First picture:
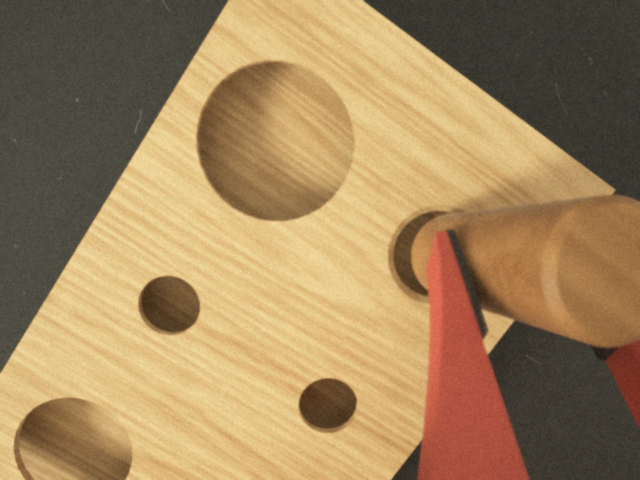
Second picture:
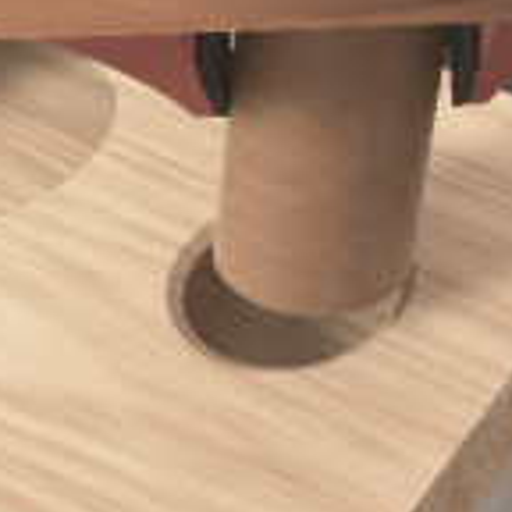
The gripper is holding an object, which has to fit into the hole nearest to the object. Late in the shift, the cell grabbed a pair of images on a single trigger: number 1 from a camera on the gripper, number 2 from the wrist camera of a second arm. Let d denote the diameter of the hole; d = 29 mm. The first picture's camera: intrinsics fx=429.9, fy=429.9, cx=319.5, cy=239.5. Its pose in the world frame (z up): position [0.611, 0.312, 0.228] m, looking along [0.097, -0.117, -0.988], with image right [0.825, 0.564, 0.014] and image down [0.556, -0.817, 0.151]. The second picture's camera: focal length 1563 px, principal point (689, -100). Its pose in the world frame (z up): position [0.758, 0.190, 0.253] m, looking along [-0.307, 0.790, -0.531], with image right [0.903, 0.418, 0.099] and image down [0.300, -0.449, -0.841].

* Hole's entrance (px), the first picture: (438, 255)
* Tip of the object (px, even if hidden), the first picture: (449, 255)
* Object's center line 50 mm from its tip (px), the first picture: (556, 265)
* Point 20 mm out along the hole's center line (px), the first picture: (458, 269)
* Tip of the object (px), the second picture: (312, 262)
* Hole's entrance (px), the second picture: (292, 277)
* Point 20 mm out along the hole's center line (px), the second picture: (287, 167)
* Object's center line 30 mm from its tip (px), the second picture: (338, 71)
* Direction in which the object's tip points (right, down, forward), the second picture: [-0.20, 0.90, 0.38]
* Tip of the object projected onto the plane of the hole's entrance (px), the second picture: (313, 274)
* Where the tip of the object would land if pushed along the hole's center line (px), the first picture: (446, 254)

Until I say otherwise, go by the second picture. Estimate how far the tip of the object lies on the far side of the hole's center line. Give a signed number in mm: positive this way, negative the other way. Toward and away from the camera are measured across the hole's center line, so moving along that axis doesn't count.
0.2

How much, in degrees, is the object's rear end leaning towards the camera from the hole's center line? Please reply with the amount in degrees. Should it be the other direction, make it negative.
-7.9

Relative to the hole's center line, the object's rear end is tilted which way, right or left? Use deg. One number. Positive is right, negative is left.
7.9

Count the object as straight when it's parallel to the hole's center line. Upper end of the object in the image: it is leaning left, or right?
right
